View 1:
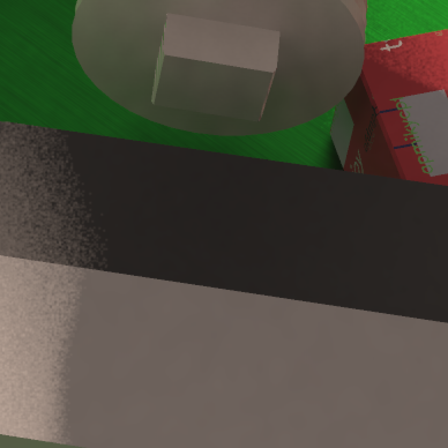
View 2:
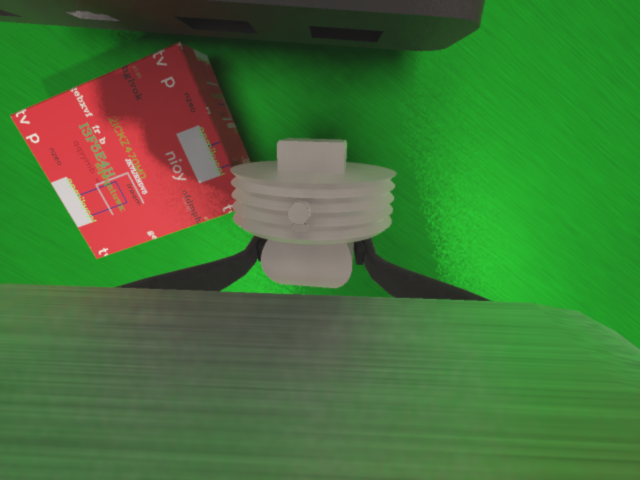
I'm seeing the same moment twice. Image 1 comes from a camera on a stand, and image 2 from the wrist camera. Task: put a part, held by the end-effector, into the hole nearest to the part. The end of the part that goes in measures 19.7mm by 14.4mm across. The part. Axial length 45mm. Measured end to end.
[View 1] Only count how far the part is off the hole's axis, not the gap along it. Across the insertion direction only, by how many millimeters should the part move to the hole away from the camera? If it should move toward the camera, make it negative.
+3.2 mm
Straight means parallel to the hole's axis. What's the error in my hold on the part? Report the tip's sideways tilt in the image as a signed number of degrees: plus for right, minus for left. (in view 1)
2.6°
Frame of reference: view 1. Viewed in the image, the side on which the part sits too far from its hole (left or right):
Right
